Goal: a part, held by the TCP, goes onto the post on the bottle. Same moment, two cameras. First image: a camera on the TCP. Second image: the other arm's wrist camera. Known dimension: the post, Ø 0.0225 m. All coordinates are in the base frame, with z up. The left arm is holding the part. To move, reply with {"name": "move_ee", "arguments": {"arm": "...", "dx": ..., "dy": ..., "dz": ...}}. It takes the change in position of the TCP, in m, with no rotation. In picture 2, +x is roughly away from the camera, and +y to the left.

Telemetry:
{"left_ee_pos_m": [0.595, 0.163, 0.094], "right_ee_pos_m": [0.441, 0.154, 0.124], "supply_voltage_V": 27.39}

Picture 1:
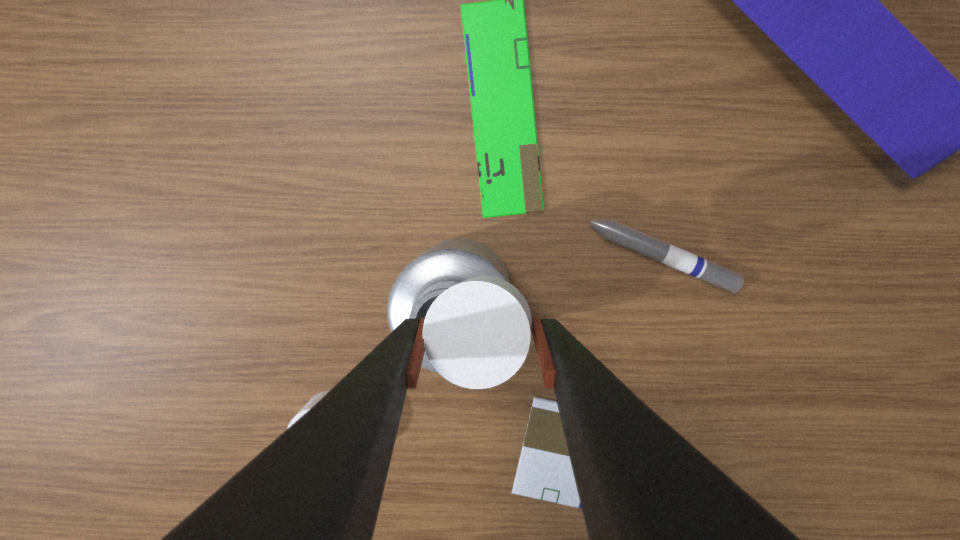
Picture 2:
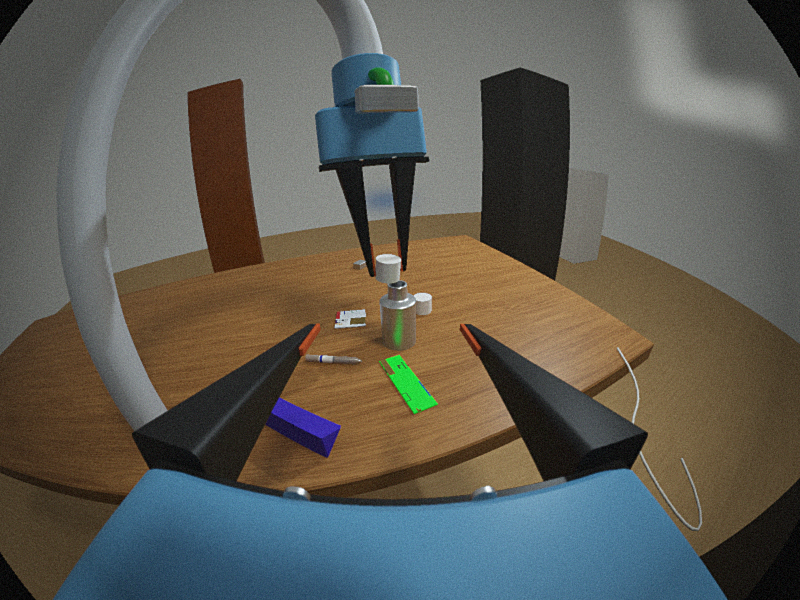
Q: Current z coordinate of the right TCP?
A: 0.124
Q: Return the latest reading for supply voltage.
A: 27.39 V
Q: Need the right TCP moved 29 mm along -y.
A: {"name": "move_ee", "arguments": {"arm": "right", "dx": 0.000, "dy": -0.029, "dz": 0.000}}
